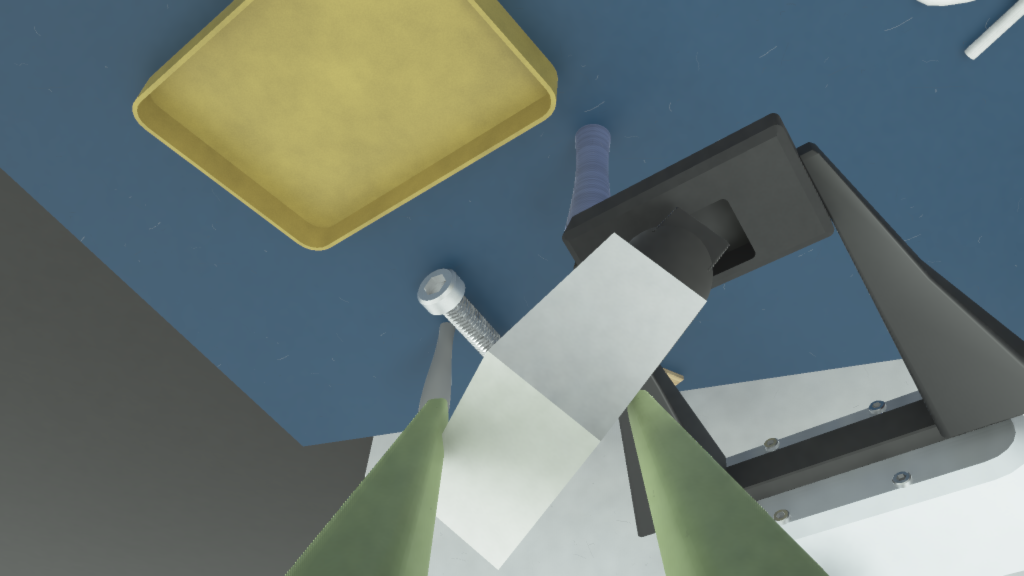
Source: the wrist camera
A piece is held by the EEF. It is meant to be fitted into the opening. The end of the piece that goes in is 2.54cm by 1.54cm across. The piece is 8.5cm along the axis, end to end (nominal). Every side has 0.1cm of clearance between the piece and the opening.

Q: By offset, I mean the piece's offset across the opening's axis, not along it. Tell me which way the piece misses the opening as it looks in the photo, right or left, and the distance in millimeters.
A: Left, 2.6 millimeters
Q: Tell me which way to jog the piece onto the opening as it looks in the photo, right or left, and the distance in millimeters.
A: Right, 2.6 millimeters
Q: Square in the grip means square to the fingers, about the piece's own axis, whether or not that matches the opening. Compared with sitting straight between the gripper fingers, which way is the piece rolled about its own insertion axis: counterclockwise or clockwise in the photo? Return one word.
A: clockwise
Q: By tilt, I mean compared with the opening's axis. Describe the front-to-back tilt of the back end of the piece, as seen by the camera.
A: Leaning away from the camera
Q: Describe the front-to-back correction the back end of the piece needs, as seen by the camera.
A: Leaning toward the camera
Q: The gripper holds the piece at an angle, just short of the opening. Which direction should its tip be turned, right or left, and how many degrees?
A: Left, 18 degrees
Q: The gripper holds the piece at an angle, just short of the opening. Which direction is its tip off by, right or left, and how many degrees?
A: Right, 18 degrees
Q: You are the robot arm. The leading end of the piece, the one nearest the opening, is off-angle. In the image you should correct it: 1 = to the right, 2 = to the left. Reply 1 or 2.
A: 2
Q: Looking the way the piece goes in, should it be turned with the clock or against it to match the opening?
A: With it
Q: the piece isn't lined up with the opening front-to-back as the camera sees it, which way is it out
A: back, away from the camera
